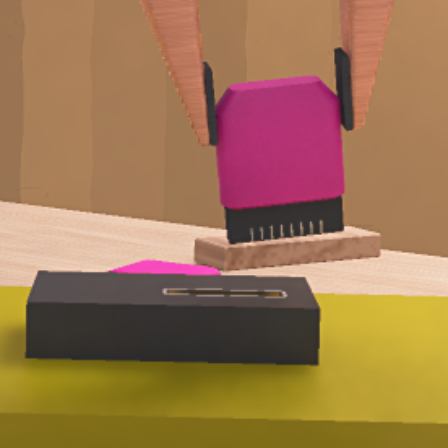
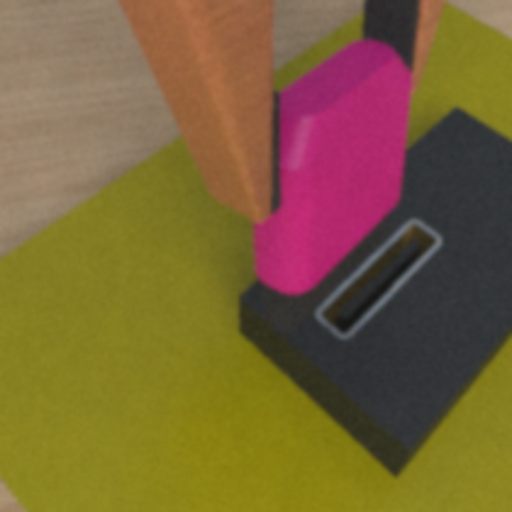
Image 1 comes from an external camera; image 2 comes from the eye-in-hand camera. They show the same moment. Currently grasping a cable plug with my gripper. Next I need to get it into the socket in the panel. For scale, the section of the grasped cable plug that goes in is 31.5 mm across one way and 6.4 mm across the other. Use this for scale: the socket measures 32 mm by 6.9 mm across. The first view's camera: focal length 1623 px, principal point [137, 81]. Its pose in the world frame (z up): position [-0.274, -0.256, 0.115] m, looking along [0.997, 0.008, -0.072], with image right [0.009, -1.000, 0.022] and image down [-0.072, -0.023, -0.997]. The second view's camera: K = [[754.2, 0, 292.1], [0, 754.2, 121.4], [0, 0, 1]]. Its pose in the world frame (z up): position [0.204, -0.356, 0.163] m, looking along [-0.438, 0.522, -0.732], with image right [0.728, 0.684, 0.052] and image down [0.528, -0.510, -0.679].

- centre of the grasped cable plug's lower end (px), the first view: [285, 234]
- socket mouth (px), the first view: [224, 292]
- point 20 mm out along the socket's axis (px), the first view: [226, 220]
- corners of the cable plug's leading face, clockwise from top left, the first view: [226, 237], [339, 224], [344, 231], [229, 245]
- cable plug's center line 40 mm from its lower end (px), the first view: [274, 91]
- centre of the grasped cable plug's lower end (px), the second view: [329, 271]
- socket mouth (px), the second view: [381, 275]
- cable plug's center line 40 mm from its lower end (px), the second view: [337, 88]
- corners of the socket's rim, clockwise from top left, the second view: [318, 314], [414, 221], [439, 240], [344, 336]
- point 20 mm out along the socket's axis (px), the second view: [396, 219]
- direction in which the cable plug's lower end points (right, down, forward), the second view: [0.00, 0.81, 0.58]
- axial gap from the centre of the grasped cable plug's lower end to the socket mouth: 16.9 mm
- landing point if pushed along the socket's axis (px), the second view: [322, 317]
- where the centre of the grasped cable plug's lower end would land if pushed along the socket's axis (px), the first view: [283, 296]

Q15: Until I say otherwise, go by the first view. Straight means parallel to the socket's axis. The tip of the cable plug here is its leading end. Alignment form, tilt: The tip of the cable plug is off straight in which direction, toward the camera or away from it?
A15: The tip is off straight by 10° away from the camera.

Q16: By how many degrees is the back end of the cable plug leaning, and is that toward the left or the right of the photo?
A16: 6°, toward the left.

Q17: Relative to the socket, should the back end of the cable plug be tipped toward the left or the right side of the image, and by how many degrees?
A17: Toward the right side, 6 degrees

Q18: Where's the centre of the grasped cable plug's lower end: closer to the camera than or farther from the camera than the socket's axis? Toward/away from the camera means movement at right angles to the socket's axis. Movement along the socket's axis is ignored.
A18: closer

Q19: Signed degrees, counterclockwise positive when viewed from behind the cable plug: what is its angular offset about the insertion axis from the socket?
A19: +5

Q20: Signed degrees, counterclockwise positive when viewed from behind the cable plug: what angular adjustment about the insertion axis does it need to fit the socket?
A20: -5

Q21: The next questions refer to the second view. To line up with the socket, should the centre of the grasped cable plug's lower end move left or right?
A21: right
